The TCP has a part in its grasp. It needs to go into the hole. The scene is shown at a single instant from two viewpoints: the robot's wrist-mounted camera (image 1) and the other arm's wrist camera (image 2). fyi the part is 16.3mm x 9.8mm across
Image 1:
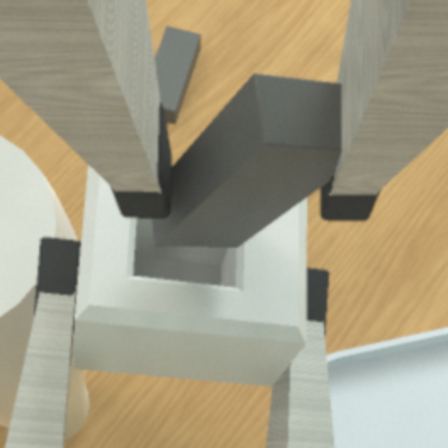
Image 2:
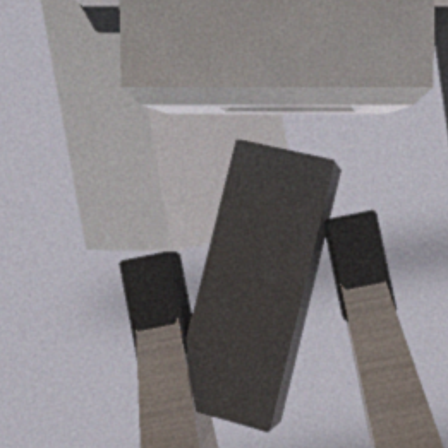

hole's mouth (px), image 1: (187, 247)
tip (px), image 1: (193, 221)
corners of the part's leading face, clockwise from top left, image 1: (148, 193), (230, 196), (237, 248), (154, 247)
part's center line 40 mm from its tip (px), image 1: (301, 124)
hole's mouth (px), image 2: (291, 109)
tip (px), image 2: (290, 153)
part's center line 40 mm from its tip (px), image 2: (231, 394)
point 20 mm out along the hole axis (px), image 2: (290, 233)
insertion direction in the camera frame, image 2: [0.00, -1.00, -0.08]
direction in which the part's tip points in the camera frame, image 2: [0.24, -0.97, 0.05]
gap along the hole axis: 7.1 mm
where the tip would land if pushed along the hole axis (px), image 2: (290, 109)
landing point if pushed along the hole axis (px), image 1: (188, 239)

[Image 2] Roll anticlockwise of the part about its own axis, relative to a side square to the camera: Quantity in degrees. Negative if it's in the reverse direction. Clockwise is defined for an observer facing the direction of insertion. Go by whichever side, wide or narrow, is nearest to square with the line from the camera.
12

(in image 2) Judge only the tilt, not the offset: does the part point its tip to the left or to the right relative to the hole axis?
right

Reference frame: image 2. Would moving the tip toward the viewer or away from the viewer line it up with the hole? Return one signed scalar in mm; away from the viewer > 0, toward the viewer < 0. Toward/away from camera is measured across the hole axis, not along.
-1.6

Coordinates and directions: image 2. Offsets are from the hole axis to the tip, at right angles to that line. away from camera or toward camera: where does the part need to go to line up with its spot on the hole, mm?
toward camera, 1.6 mm

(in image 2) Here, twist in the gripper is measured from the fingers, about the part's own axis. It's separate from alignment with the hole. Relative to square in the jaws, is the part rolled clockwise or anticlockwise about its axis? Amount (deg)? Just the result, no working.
anticlockwise, 9 degrees

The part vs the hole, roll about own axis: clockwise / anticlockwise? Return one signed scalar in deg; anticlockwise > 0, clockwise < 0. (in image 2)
12

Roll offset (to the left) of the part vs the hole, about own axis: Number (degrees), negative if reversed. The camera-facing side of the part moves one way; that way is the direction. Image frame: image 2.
12

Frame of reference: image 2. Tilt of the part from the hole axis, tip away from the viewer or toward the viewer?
away

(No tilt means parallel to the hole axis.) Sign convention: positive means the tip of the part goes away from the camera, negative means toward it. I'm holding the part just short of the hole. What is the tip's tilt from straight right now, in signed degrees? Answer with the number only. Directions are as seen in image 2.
8

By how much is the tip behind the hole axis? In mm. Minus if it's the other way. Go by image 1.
1.6

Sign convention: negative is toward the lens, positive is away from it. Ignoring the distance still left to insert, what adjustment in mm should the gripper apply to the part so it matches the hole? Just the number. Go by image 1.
-1.6
